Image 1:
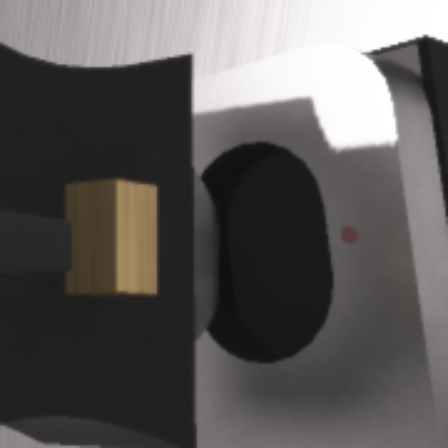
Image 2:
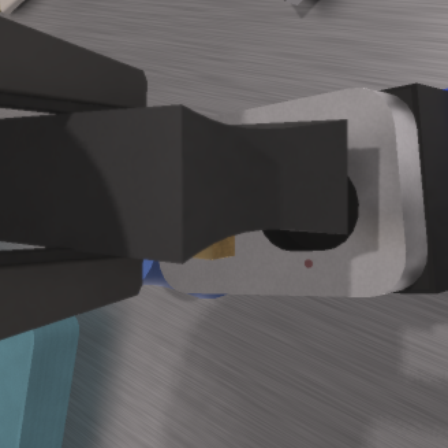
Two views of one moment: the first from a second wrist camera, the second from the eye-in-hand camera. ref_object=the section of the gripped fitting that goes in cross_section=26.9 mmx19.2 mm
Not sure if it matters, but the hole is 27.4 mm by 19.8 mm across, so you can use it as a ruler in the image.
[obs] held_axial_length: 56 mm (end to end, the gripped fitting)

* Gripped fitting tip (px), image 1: (161,260)
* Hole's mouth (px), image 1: (256,252)
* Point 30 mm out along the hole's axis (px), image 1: (105,243)
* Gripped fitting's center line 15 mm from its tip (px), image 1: (85,252)
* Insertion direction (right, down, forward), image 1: [0.67, 0.03, 0.74]
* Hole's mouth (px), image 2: (304,207)
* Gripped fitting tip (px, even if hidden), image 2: (276,175)
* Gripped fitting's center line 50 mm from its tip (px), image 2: (105,180)
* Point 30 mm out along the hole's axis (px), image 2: (219,211)
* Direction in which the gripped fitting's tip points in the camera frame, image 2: [0.65, -0.02, 0.76]
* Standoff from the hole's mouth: 10 mm
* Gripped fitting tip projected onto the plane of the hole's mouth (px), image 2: (301,175)
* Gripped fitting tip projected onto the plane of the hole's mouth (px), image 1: (207,262)
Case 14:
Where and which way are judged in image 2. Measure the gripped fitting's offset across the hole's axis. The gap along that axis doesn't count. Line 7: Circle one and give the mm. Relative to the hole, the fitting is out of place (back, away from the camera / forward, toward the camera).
Back, away from the camera, 1 mm
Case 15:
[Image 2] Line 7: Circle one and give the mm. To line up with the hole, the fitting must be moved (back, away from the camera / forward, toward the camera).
Forward, toward the camera, 1 mm
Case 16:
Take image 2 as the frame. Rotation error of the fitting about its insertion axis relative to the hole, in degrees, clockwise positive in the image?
+6
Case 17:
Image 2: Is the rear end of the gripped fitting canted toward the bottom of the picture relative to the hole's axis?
Yes
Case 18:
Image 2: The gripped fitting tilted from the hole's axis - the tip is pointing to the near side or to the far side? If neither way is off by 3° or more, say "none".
none
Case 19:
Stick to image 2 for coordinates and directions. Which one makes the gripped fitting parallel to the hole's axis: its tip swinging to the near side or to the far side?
Near side
